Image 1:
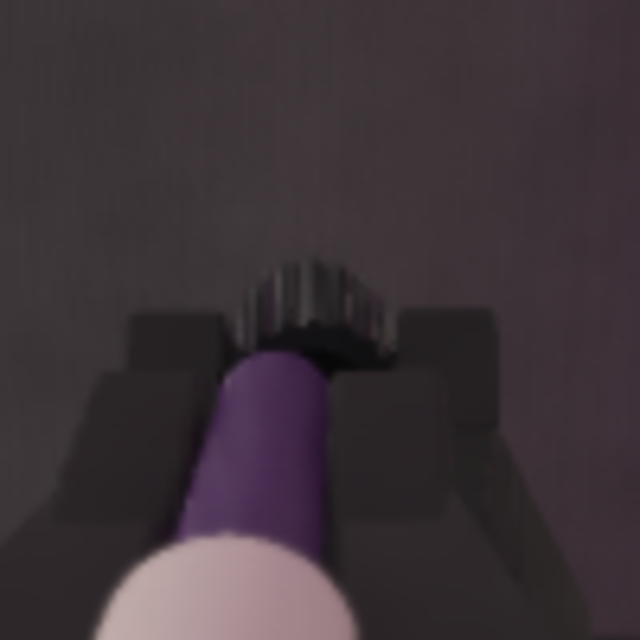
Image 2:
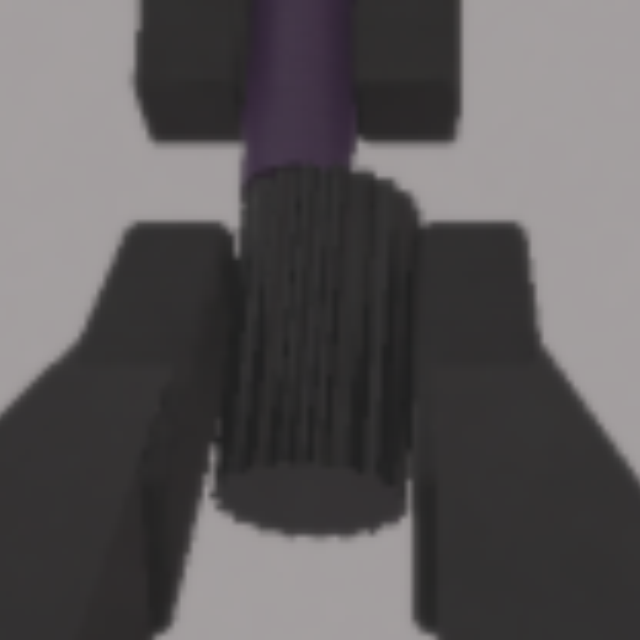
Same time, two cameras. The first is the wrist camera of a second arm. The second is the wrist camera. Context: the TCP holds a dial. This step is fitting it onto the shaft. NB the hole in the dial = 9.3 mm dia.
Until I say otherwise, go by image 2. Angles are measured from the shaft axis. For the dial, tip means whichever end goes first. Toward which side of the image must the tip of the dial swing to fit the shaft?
Left

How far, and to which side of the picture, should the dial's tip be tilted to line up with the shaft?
2° to the left

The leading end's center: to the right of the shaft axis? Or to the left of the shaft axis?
Right

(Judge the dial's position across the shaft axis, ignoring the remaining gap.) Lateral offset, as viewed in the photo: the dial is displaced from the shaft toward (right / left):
Right

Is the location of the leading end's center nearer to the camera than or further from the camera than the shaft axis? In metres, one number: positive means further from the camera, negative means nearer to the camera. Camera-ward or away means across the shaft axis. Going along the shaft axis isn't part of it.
-0.0006
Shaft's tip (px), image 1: (275, 407)
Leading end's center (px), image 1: (313, 405)
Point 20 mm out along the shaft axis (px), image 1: (287, 344)
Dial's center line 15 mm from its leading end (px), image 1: (312, 358)
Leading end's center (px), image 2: (331, 213)
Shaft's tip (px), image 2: (296, 195)
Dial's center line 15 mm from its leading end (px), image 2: (318, 389)
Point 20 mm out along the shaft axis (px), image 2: (286, 430)
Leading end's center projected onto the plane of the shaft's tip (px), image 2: (332, 192)
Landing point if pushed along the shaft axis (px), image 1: (312, 412)

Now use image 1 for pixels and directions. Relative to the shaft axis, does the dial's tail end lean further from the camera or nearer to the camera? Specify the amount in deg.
0 degrees
